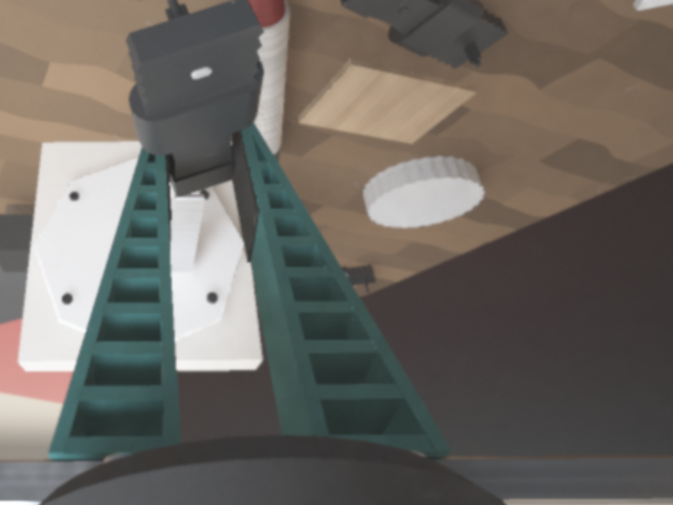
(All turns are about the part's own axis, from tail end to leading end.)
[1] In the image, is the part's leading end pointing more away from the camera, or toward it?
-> Away

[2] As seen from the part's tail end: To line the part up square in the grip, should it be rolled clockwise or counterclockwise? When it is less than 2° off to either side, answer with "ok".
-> Clockwise

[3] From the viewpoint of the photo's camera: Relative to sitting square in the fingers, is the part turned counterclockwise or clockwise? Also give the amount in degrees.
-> Counterclockwise, 17°
